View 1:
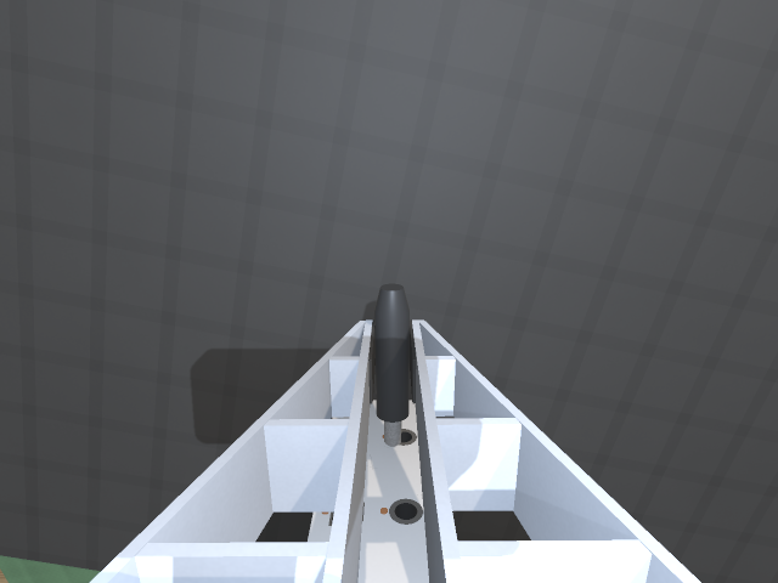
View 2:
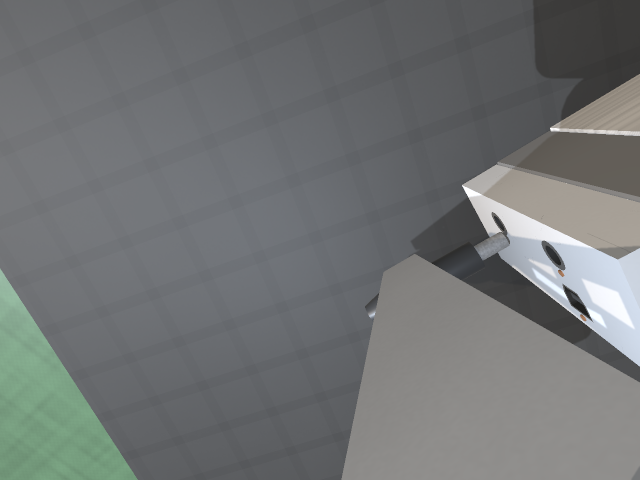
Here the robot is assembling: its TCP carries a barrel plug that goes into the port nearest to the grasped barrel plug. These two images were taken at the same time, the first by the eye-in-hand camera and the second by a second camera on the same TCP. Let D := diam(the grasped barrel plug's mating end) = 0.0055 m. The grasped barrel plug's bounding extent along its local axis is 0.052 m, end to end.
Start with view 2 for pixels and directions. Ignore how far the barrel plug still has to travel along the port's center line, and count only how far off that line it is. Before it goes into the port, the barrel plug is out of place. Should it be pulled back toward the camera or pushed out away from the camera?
Pushed out
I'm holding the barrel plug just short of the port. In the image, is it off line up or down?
down
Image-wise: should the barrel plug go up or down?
Up
